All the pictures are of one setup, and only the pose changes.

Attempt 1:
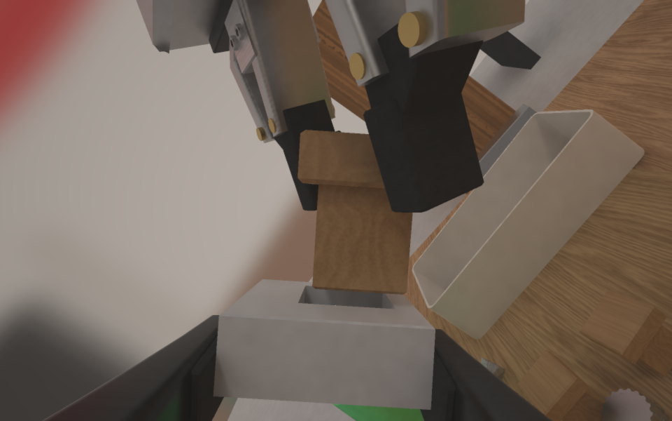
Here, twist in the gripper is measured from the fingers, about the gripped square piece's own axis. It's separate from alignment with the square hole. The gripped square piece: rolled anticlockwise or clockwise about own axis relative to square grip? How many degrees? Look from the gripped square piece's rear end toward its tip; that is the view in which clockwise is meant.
26° clockwise
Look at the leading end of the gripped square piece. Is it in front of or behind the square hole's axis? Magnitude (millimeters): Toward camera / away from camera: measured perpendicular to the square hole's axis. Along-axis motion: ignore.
0.4 mm behind
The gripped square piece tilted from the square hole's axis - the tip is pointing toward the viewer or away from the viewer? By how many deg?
5° away
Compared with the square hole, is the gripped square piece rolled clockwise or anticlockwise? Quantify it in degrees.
0°

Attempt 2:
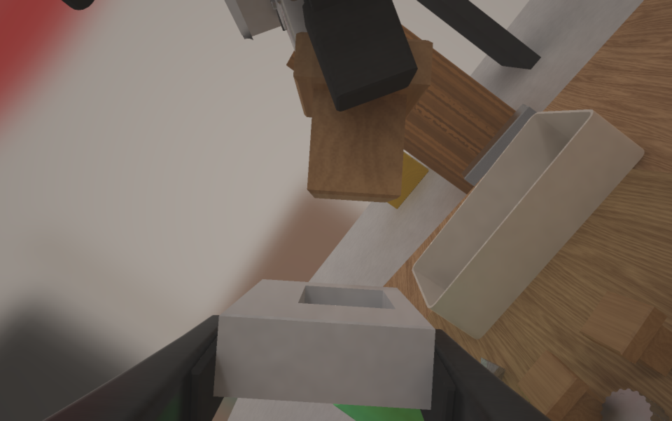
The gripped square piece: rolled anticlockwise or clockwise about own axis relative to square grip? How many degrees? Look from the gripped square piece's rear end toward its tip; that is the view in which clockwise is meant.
0°
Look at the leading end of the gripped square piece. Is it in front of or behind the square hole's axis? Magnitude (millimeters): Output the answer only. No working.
0.0 mm
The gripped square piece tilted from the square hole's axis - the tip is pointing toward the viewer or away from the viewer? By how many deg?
0°
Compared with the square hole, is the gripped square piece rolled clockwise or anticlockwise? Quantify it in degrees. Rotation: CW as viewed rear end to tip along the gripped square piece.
0°

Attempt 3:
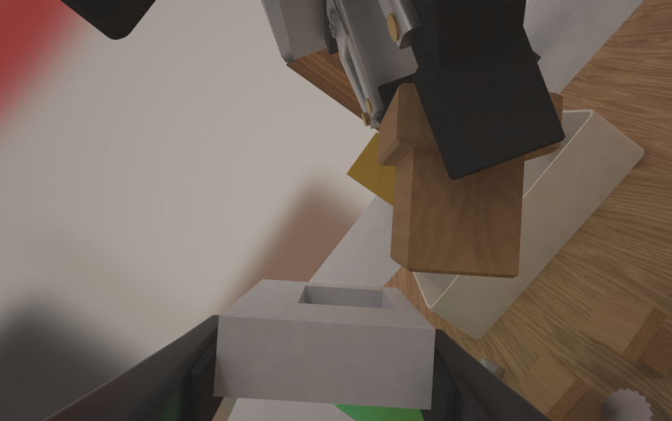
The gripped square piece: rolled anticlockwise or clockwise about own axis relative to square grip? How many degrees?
0°
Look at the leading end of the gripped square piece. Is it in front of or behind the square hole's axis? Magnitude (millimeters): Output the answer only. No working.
9.9 mm in front
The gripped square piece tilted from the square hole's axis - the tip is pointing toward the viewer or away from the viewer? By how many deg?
0°
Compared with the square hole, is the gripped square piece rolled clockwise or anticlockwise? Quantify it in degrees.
0°

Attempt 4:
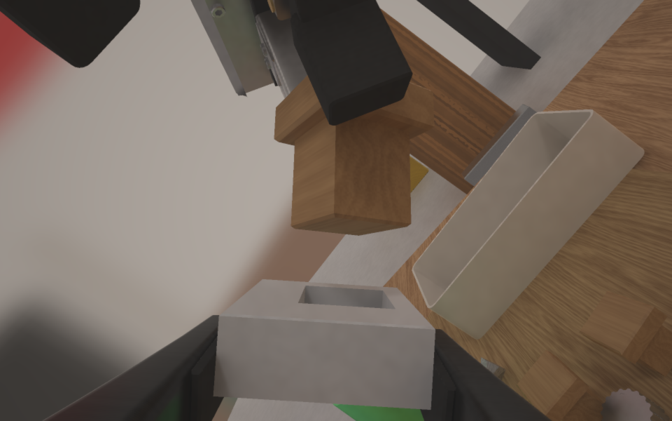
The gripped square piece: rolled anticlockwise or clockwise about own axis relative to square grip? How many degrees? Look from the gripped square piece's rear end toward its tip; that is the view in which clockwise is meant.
31° anticlockwise
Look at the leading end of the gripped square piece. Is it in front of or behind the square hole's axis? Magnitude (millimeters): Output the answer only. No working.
3.6 mm in front
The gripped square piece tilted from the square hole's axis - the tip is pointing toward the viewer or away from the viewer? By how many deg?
10° toward
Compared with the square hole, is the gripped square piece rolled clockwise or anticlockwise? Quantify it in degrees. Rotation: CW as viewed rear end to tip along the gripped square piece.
31° anticlockwise

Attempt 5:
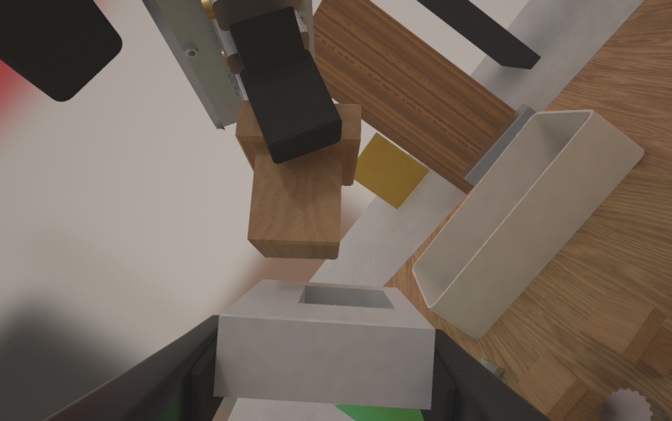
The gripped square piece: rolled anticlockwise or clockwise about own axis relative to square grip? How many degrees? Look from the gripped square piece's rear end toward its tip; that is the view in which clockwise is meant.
0°
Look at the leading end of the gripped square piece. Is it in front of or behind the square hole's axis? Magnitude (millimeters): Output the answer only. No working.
1.4 mm behind
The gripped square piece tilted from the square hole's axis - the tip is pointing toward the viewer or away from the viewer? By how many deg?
15° toward
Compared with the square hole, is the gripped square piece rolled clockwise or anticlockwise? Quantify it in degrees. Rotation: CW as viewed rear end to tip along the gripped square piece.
0°
